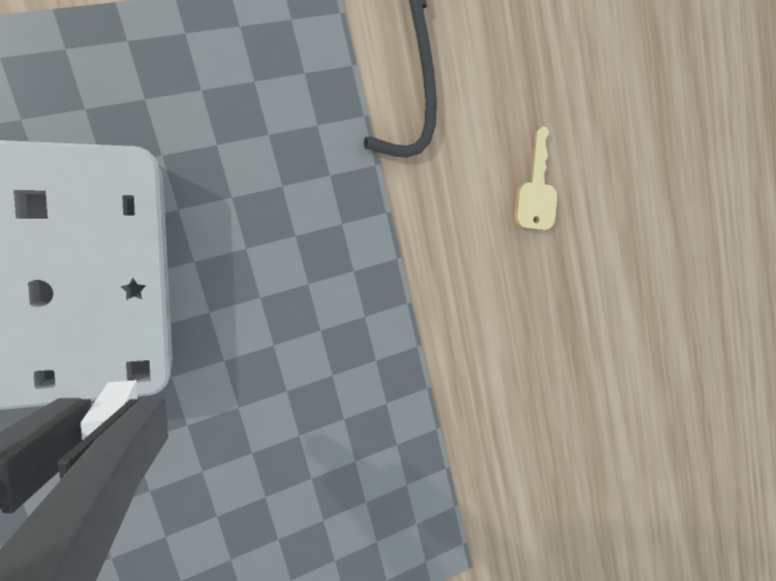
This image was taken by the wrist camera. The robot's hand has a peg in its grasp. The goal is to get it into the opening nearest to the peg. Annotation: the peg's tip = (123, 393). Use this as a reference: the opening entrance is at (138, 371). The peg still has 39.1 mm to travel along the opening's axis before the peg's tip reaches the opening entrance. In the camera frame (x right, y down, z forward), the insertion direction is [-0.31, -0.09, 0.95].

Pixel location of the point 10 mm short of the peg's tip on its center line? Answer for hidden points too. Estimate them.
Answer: (116, 405)
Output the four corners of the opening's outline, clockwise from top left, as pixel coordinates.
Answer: (125, 361), (149, 359), (150, 381), (127, 383)
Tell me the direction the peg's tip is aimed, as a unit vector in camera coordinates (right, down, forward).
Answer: [-0.27, -0.15, 0.95]
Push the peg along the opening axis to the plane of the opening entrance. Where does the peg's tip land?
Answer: (137, 364)
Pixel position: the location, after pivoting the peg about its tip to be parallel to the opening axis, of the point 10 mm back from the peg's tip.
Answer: (118, 403)
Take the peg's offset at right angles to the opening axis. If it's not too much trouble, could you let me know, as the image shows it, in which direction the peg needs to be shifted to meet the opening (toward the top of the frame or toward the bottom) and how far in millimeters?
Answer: Toward the bottom of the frame, 2.6 mm
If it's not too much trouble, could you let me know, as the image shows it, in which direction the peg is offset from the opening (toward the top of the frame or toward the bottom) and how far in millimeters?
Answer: Toward the top of the frame, 2.6 mm
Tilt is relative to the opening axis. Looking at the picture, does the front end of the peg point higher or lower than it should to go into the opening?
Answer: higher
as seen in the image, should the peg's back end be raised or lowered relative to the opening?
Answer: it should be raised.
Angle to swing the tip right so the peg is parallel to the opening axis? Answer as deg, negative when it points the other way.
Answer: -2.6
